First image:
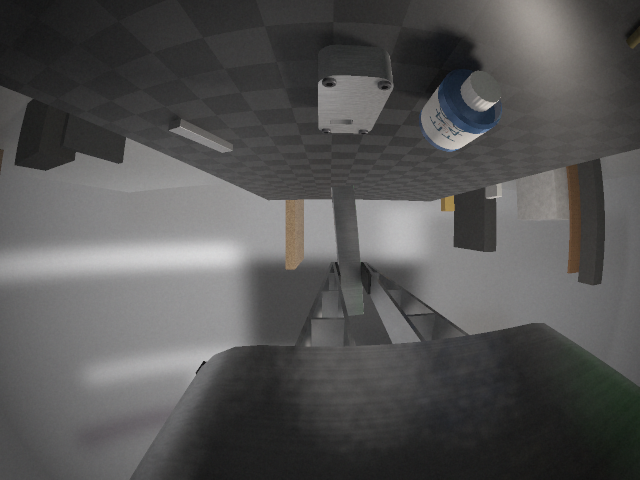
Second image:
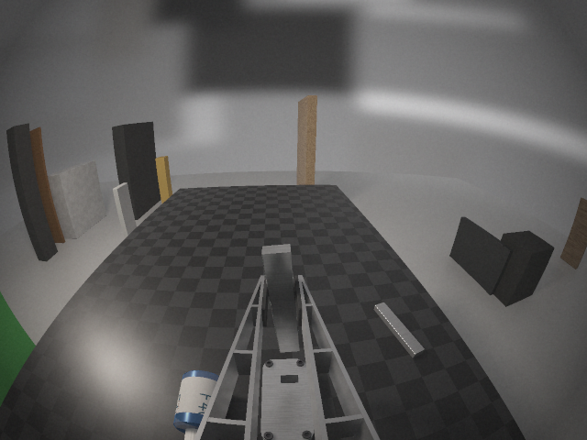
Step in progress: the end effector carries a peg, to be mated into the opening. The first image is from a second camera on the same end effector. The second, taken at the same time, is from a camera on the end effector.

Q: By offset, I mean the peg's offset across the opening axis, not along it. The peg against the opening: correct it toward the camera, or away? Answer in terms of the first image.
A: toward the camera

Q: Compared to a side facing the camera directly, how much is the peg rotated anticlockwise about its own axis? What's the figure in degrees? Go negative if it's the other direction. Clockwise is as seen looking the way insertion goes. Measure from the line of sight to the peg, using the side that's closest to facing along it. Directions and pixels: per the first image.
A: -5.7

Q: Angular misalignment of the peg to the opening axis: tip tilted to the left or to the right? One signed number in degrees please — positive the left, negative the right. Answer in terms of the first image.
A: 5.0
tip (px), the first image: (342, 187)
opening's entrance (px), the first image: (341, 121)
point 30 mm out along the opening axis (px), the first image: (342, 164)
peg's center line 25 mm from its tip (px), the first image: (345, 226)
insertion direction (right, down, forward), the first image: [0.00, -1.00, -0.04]
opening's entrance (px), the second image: (289, 379)
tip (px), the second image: (289, 347)
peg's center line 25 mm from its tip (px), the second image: (286, 325)
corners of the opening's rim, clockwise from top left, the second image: (280, 375), (298, 374), (298, 382), (280, 383)
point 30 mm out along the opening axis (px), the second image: (289, 360)
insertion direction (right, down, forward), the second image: [-0.02, 0.92, 0.40]
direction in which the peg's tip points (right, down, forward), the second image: [0.07, 0.91, 0.42]
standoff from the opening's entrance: 44.7 mm
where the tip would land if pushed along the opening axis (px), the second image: (289, 376)
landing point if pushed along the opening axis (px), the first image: (341, 123)

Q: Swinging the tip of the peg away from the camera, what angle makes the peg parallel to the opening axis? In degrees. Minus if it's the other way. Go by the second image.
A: -0.8

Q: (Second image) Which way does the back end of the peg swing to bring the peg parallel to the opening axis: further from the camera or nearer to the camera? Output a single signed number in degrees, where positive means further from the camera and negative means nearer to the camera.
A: 0.8
